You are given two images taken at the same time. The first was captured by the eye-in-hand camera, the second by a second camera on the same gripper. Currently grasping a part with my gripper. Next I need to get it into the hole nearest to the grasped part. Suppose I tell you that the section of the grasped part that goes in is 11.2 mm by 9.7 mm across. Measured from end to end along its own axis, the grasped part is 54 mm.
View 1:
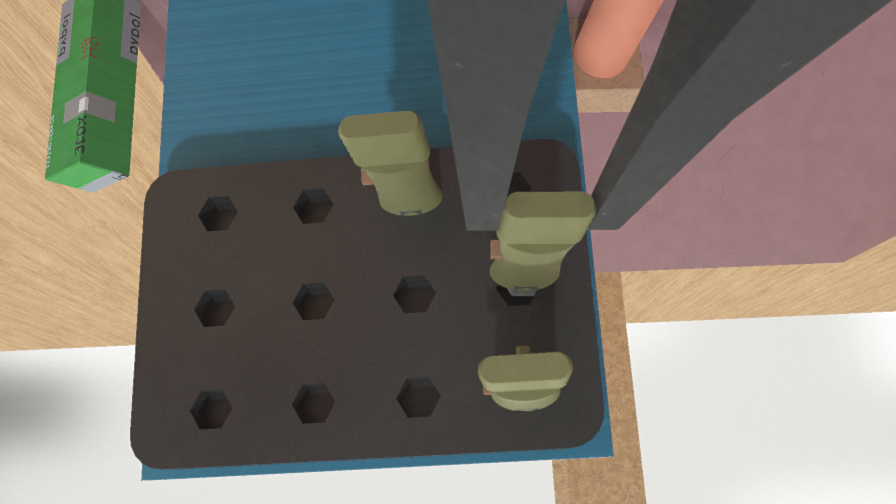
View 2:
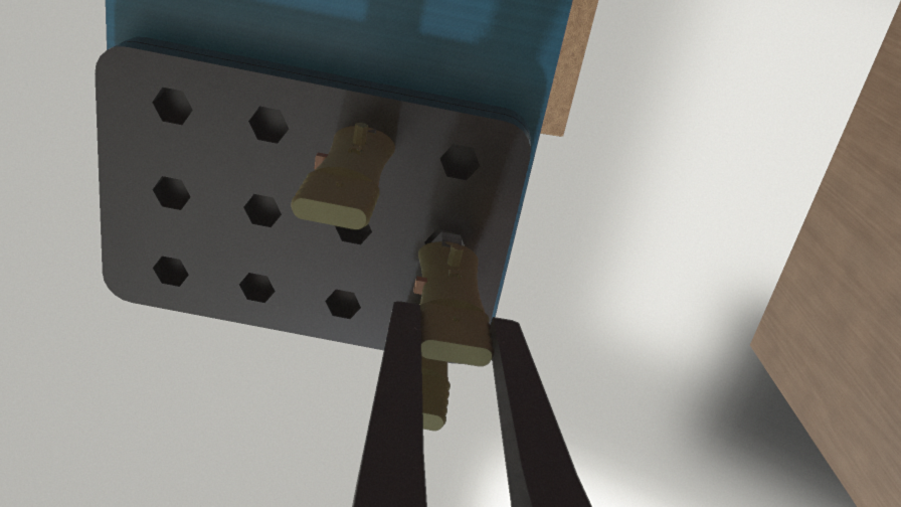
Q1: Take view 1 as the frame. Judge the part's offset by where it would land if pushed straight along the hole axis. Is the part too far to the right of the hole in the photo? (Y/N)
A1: Y

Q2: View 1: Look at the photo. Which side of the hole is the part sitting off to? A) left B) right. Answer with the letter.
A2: B

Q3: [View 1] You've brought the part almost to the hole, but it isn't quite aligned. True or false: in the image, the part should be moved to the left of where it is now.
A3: True

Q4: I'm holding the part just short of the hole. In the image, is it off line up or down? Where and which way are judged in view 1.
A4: up

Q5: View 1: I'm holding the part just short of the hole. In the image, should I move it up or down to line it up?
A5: down

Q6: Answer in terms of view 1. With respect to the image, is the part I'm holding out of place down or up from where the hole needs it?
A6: up

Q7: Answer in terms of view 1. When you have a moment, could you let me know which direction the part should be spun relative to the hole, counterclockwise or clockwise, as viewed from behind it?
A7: Counterclockwise

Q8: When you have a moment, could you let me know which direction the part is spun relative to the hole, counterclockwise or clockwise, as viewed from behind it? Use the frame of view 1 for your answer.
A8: Clockwise

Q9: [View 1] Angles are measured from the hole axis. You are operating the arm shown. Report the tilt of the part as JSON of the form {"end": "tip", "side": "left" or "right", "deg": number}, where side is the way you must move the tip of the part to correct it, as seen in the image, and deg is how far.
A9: {"end": "tip", "side": "right", "deg": 6}

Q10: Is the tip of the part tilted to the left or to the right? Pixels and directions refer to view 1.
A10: The tip is tilted to the left.
